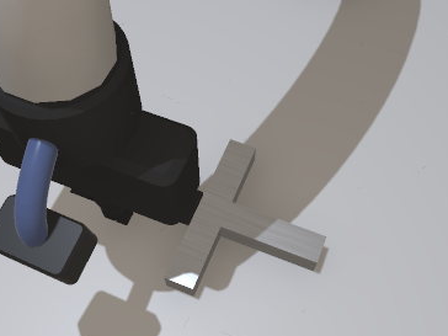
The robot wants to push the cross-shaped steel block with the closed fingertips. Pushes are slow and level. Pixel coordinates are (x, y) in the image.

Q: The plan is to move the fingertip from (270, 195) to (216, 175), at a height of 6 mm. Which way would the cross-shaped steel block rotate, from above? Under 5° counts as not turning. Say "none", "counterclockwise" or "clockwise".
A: counterclockwise
